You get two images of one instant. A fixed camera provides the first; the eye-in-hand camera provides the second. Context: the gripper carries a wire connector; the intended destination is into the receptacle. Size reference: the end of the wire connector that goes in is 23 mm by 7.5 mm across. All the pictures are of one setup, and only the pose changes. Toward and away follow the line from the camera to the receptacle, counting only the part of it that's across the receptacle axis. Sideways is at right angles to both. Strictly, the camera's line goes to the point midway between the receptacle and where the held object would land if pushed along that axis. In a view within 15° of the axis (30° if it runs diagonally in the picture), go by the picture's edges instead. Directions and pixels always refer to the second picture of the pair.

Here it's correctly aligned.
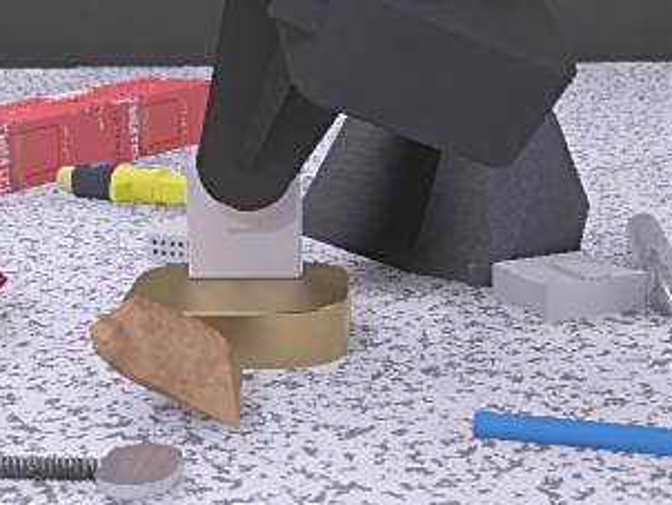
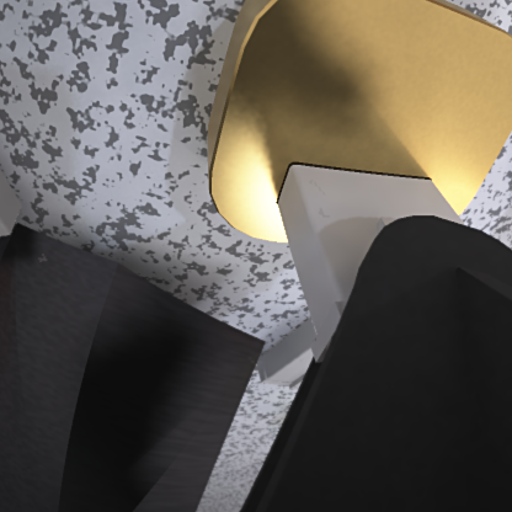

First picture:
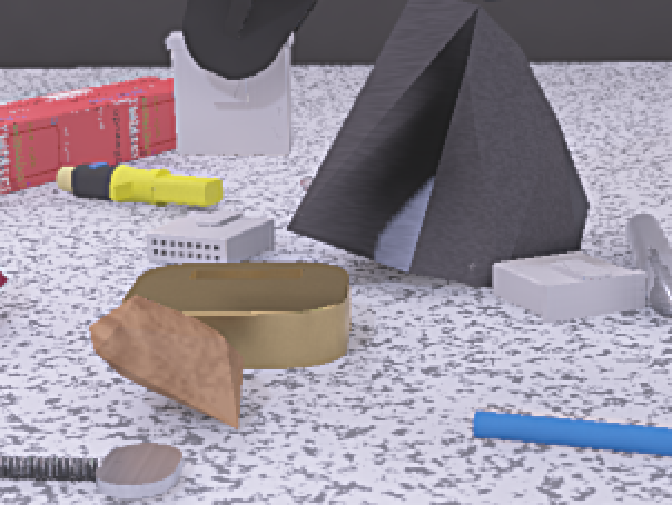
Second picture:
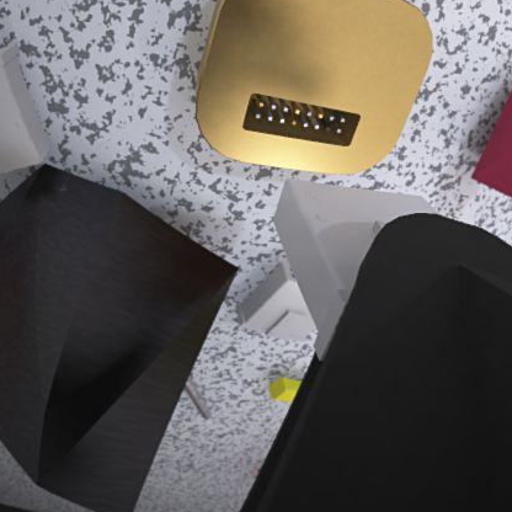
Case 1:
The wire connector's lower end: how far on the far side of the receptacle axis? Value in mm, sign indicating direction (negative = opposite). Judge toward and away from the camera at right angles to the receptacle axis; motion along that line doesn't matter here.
2
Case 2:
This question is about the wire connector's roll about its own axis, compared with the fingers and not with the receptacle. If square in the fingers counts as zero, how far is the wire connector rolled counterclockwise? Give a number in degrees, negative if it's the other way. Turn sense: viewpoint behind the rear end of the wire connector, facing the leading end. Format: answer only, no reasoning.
-2
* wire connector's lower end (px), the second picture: (352, 209)
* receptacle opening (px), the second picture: (303, 121)
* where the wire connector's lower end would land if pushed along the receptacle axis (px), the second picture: (308, 129)

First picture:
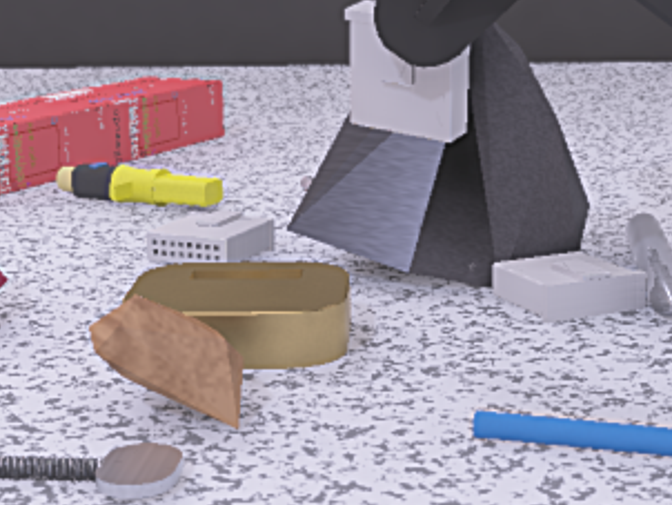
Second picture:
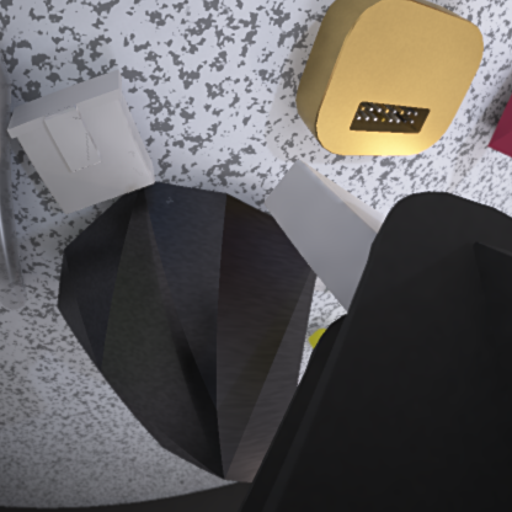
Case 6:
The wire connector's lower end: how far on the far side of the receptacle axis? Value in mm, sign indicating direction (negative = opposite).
-28
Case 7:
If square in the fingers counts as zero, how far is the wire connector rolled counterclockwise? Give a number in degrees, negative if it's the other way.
-29
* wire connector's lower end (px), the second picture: (335, 213)
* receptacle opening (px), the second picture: (392, 119)
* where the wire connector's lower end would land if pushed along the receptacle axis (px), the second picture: (265, 107)

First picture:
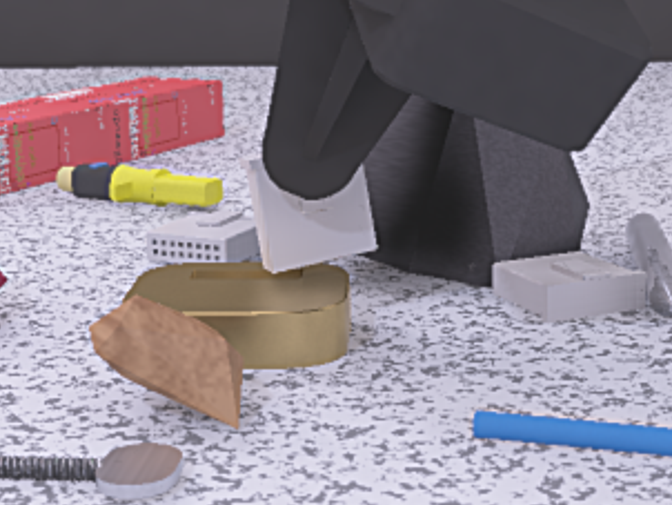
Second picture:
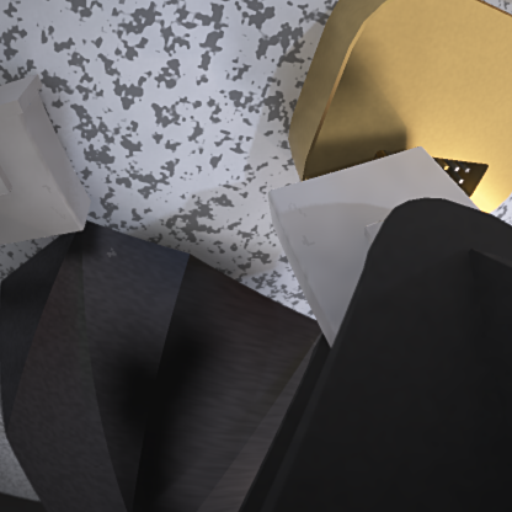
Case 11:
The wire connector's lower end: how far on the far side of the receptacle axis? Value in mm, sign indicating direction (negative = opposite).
-11
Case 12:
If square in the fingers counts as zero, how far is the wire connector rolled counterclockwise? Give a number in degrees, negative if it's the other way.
22
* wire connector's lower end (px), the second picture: (349, 185)
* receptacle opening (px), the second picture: (429, 177)
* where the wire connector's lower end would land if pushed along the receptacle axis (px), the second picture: (342, 172)

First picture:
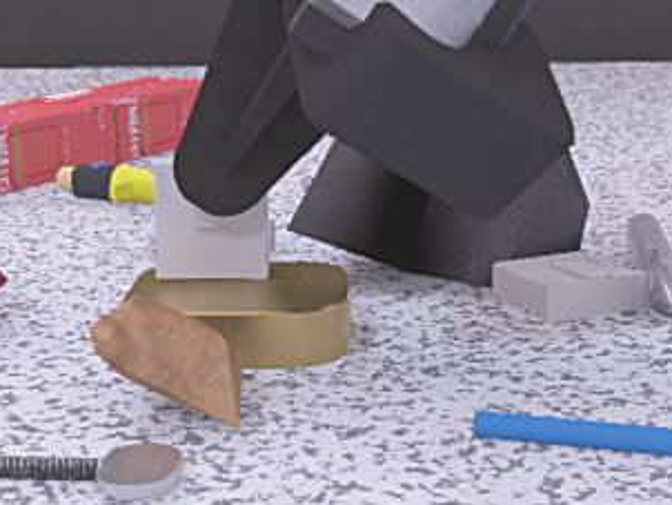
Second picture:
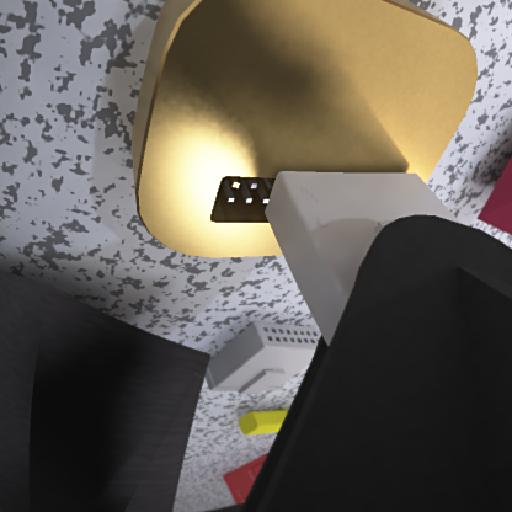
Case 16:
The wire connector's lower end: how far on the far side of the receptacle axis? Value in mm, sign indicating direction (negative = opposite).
3
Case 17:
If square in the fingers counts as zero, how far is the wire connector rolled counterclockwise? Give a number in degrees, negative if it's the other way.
0
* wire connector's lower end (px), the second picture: (346, 192)
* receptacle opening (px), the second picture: (297, 202)
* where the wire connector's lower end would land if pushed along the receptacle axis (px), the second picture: (344, 190)

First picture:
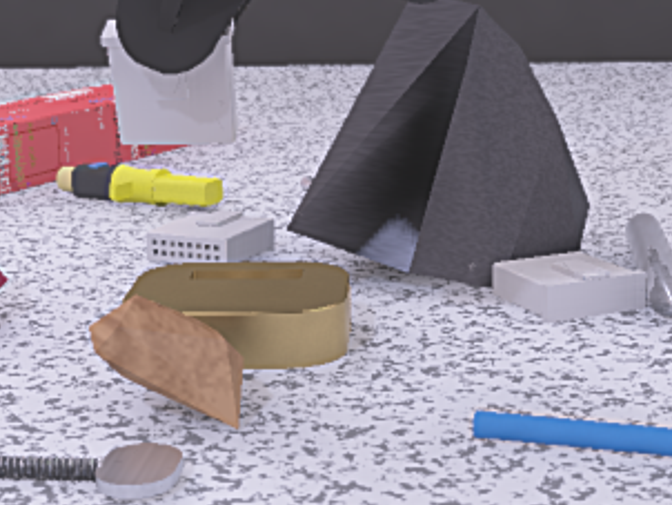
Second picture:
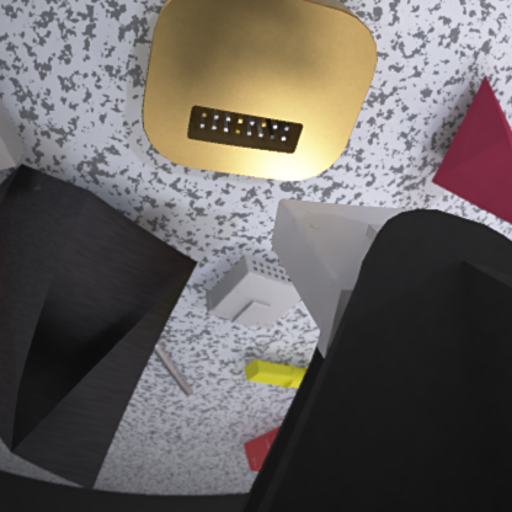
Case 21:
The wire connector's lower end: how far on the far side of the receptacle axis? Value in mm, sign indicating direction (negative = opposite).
2
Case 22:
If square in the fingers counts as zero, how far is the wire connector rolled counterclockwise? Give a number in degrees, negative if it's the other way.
0
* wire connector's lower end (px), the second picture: (348, 227)
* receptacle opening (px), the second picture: (245, 131)
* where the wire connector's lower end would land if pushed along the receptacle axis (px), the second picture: (305, 125)
